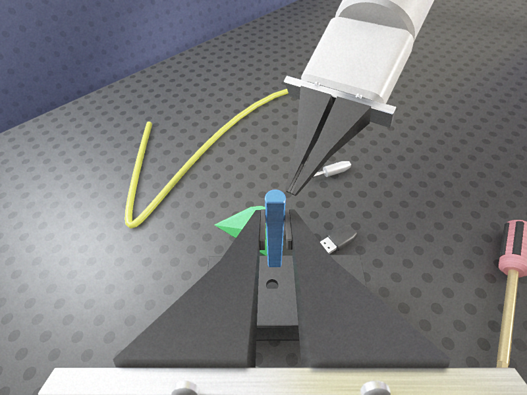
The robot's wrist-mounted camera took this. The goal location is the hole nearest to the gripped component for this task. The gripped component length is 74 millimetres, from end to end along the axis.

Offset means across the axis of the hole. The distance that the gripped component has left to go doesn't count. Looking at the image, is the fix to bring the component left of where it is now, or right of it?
The fix is to bring it left.

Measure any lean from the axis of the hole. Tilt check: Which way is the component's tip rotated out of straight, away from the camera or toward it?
The tip is rotated 6° away from the camera.

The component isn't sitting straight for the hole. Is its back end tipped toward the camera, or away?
Toward
